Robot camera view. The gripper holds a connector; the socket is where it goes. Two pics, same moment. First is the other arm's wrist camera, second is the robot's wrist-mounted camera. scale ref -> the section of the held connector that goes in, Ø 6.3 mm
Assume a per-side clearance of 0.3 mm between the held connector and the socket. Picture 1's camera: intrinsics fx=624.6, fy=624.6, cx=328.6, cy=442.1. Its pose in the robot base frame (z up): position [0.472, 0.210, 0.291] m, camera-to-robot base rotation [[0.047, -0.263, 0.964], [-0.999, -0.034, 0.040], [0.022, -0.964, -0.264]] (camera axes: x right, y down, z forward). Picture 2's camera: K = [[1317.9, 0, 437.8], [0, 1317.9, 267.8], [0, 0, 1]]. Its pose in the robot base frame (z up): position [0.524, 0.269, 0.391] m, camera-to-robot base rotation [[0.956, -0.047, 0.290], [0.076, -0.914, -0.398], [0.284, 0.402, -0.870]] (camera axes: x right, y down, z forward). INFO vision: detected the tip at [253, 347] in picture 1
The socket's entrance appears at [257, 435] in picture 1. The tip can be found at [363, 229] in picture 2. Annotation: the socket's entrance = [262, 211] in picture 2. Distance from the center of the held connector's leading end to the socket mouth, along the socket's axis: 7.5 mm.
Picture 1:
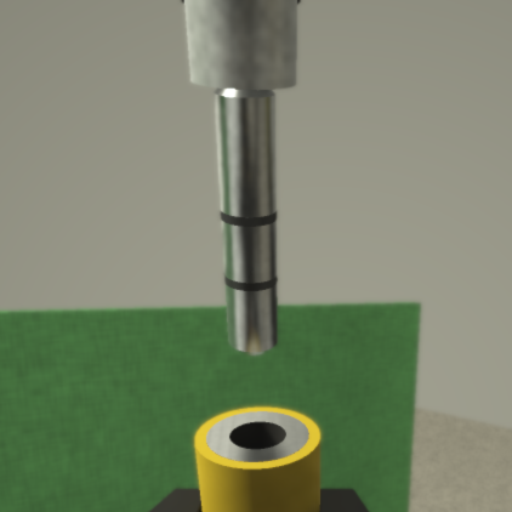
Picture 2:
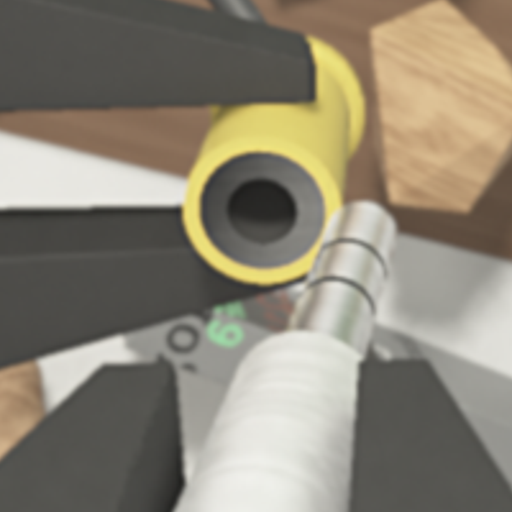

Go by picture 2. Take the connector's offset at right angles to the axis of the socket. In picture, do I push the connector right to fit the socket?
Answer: No
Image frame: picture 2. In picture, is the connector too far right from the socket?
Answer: Yes
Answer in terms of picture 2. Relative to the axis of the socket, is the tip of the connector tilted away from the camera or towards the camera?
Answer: Towards
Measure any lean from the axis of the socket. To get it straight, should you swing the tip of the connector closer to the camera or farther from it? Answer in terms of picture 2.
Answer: farther
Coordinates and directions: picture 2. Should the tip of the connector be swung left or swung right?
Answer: It should be swung left.
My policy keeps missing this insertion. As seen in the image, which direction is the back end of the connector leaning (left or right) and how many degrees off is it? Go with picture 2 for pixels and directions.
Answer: Left, 6 degrees
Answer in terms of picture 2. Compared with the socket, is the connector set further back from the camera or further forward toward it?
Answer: Further forward
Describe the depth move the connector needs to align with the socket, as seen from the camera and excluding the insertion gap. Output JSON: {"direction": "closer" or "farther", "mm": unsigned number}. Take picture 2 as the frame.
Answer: {"direction": "farther", "mm": 2.8}
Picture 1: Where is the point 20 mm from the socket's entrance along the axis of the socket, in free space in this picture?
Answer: [248, 271]
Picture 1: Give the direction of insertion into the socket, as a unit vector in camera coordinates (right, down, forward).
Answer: [-0.01, 0.86, 0.50]
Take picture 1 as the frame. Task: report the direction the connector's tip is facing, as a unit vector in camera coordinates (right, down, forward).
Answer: [-0.04, 0.80, 0.60]
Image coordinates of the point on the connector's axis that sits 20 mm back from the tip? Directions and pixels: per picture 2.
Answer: [329, 331]
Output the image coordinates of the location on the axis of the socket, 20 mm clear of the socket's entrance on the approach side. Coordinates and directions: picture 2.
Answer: [239, 297]
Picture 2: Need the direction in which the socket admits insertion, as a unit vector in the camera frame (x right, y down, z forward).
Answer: [-0.03, -0.40, 0.92]
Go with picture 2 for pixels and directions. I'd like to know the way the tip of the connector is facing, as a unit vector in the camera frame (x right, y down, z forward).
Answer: [0.08, -0.43, 0.90]
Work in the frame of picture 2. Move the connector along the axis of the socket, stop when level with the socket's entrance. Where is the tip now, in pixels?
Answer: [365, 200]
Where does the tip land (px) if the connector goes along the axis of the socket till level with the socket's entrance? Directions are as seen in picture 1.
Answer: [256, 398]
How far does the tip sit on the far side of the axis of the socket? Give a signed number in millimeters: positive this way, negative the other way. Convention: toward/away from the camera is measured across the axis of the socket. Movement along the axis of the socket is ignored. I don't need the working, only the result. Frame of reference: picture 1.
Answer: 10.1
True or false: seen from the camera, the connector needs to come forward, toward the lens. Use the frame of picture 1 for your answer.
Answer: True
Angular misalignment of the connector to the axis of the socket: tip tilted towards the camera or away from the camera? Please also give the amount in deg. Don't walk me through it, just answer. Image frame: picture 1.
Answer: 7 degrees away
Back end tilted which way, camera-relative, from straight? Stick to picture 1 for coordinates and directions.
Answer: Toward the camera.
